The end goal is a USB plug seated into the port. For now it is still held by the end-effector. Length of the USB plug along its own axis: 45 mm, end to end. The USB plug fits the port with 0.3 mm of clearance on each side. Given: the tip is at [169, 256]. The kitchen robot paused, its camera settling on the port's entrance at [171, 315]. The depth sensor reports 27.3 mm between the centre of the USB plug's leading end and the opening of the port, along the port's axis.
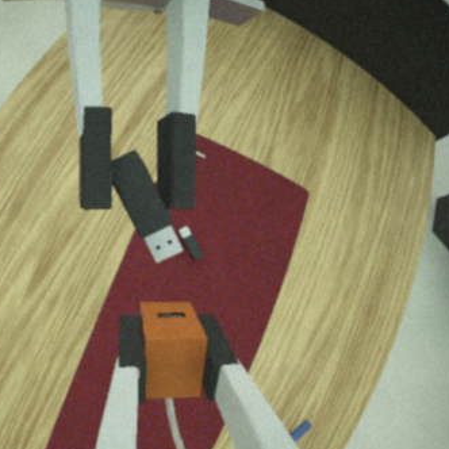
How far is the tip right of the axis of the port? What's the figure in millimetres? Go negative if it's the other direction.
-2.1
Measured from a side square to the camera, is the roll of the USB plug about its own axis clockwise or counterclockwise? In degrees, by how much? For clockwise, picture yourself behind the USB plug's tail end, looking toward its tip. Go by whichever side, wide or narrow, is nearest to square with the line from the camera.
0 deg
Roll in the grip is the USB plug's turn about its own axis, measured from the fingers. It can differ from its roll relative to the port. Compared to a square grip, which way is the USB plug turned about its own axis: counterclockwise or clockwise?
Clockwise
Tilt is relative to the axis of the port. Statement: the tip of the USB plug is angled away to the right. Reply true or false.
true
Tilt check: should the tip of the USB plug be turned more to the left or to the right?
left
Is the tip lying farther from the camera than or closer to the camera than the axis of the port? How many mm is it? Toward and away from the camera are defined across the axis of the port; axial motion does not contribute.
Closer, 1.3 mm
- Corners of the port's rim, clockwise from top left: [157, 312], [184, 312], [186, 317], [158, 317]
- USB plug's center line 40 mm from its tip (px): [125, 168]
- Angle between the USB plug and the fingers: 27 deg
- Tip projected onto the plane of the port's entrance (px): [166, 315]
